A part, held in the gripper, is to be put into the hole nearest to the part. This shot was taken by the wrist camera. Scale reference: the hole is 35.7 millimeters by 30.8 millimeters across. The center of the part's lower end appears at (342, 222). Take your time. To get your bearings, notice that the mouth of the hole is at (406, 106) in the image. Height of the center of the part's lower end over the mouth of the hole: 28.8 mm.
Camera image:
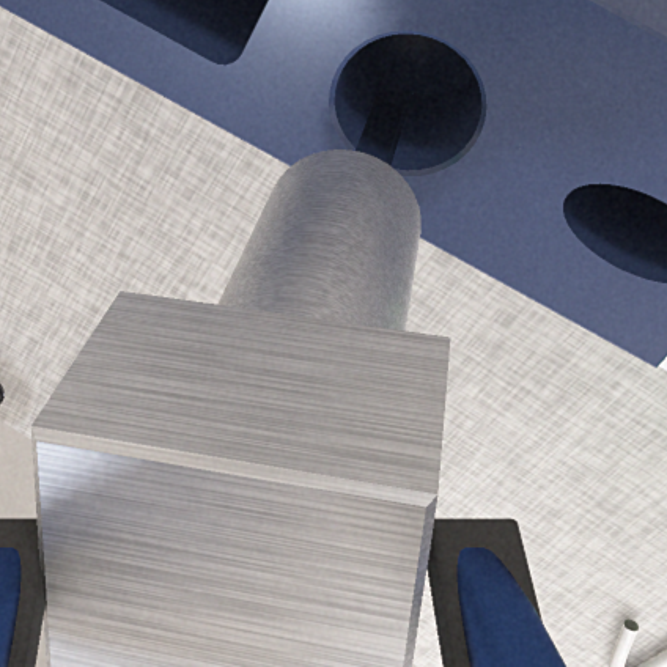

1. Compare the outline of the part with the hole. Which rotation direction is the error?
Counterclockwise
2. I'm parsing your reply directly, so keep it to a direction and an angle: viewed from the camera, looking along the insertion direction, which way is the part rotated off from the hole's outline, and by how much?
counterclockwise 24°
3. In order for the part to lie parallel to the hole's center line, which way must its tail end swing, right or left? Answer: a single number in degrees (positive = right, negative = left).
-1
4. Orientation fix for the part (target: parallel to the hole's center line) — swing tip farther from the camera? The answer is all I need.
no
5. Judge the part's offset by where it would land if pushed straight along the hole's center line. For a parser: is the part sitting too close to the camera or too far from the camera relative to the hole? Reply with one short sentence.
It is too far from the camera.
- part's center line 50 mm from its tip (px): (300, 357)
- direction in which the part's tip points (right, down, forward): [0.21, -0.43, 0.88]
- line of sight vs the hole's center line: 24°
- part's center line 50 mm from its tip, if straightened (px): (287, 376)
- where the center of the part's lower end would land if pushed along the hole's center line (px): (365, 158)
